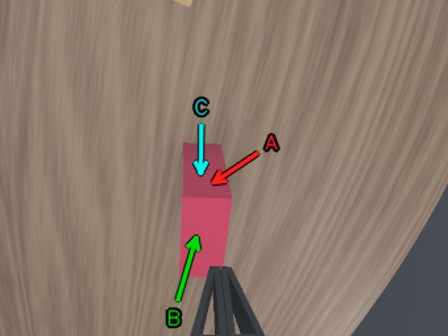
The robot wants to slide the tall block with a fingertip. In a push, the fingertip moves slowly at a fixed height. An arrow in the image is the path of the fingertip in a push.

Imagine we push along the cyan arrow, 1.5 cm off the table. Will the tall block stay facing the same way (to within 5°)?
Yes.
